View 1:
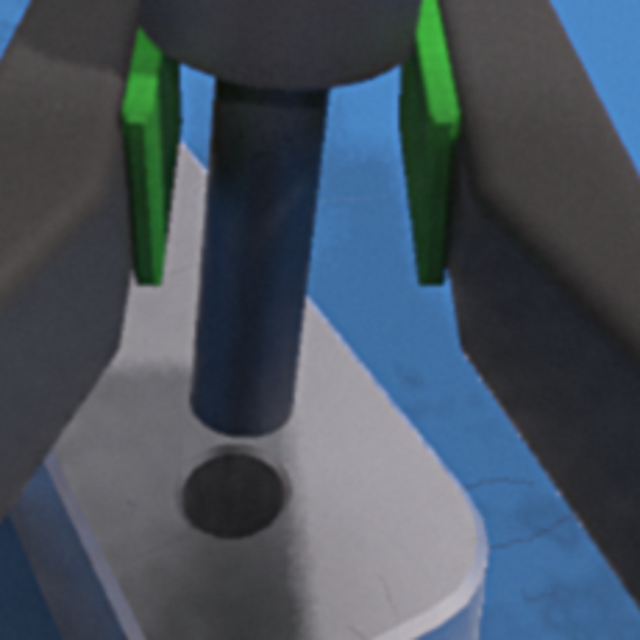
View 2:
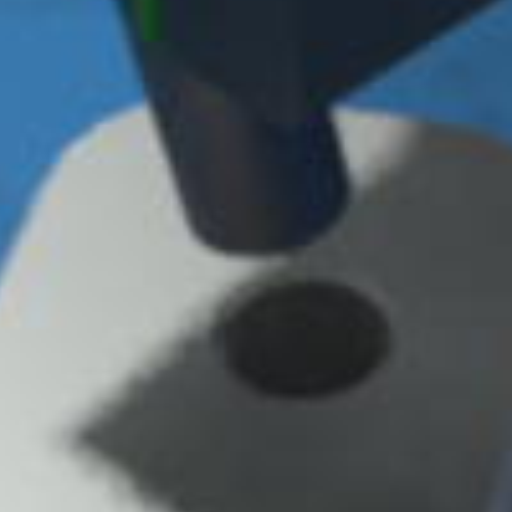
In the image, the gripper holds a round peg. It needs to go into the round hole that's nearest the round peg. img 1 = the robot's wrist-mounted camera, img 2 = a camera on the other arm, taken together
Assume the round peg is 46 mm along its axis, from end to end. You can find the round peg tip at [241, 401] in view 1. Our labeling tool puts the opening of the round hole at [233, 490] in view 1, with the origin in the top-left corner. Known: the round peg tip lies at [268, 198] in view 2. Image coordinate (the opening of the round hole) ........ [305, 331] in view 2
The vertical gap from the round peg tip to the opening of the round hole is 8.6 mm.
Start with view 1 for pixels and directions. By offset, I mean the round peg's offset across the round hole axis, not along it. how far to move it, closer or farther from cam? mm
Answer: closer, 0.8 mm
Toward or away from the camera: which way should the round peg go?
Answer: Toward the camera
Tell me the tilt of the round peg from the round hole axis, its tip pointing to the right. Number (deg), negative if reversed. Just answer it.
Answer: -6
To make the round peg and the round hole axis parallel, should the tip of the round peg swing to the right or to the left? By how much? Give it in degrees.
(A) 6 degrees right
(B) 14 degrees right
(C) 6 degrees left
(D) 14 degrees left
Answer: A
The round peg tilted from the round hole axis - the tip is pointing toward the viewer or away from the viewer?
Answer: toward
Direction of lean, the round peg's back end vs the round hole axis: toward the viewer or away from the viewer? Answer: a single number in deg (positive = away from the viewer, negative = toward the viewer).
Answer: 6
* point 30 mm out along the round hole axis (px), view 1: [223, 177]
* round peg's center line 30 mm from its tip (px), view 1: [276, 36]
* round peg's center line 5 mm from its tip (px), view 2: [244, 118]
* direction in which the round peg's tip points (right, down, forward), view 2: [0.17, 0.73, 0.66]
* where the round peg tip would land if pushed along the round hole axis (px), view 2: [281, 333]
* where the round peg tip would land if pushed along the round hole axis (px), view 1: [243, 481]
